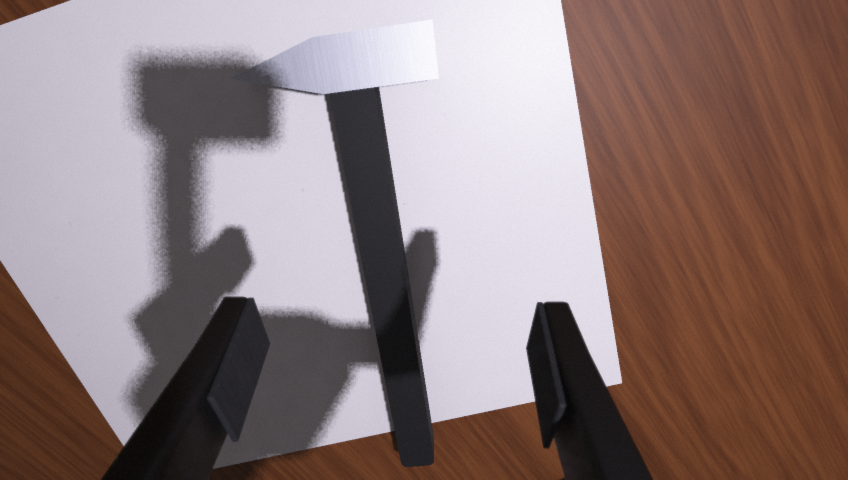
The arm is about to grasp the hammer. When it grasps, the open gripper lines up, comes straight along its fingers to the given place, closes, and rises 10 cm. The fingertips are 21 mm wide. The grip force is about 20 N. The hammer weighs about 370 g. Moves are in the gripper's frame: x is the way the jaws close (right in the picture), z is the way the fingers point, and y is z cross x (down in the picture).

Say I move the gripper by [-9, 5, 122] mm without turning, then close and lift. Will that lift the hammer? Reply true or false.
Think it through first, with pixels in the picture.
Open fingertips: [317, 133] and [474, 135]
Their height above the table: 7 mm
Way in: clear.
The fingers overlap it by 15 mm from their tips.
Width at the pads: 26 mm
Once gripped, the pads press on it head-on.
Weight: about 370 g
Center of mass: [361, 101]
The pads can hold that.
Answer: true

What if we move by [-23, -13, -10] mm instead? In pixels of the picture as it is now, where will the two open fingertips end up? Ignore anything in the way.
[149, 319] and [452, 325]

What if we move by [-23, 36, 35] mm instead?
[251, 308] and [445, 311]

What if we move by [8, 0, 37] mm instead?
[314, 238] and [536, 241]

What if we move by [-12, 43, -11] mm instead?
[247, 427] and [480, 432]

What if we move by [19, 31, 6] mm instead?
[343, 365] and [571, 370]

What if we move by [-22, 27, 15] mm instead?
[230, 335] and [449, 338]

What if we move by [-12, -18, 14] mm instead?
[220, 243] and [489, 247]

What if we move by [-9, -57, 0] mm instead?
[158, 148] and [529, 152]
